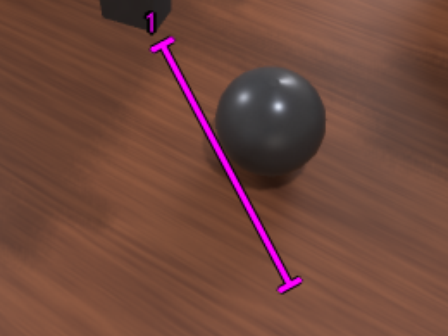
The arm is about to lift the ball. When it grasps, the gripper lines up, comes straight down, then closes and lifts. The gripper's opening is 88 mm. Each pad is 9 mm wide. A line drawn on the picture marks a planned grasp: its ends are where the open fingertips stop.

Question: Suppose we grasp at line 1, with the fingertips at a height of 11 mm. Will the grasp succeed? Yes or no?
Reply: No
